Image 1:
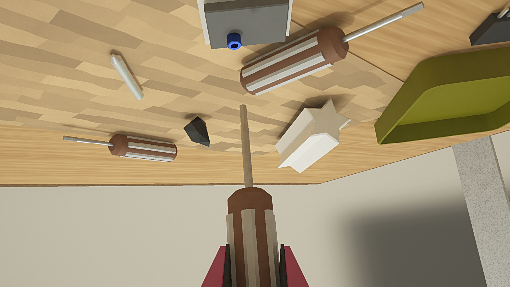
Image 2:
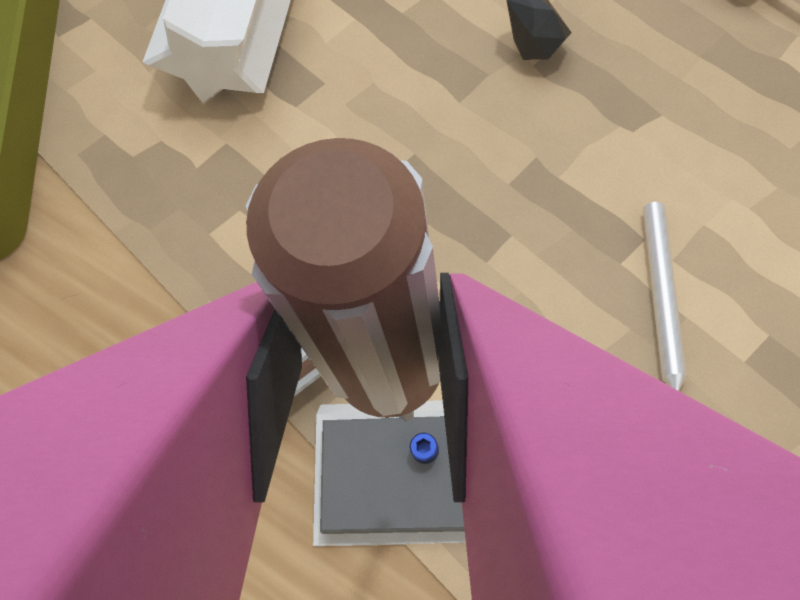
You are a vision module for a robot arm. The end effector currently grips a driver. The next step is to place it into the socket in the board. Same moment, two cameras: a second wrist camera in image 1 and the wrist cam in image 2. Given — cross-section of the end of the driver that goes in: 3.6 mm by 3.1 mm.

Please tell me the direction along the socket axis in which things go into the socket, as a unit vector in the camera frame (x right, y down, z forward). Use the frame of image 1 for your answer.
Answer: [-0.12, -0.92, 0.37]
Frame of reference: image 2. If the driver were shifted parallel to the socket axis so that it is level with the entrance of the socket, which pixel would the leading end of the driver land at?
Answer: [421, 444]
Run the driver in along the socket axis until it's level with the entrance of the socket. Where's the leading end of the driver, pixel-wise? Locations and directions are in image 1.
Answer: [235, 46]
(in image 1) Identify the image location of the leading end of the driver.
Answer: [242, 105]
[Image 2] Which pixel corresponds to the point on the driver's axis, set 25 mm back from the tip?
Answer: [397, 388]
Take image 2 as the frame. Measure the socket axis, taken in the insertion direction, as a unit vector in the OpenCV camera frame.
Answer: [0.12, 0.34, 0.93]
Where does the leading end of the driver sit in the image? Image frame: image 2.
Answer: [406, 413]
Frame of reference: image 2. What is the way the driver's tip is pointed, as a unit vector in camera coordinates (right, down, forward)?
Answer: [0.08, 0.31, 0.95]
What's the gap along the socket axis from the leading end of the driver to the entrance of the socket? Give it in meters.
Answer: 0.0329 m
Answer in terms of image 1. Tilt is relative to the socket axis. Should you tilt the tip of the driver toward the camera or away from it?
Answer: toward
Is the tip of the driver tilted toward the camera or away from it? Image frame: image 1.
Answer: away
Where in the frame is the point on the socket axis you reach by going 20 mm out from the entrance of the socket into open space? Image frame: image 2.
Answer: [415, 428]
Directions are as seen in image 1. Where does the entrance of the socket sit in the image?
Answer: [234, 46]
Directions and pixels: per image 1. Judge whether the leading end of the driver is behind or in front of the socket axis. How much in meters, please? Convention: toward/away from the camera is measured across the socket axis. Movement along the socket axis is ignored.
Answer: 0.0005 m behind
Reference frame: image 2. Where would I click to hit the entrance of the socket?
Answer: [423, 446]
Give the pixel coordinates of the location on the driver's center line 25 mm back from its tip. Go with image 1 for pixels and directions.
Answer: [246, 155]
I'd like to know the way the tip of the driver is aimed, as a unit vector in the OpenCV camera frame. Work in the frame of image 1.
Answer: [-0.08, -0.91, 0.41]
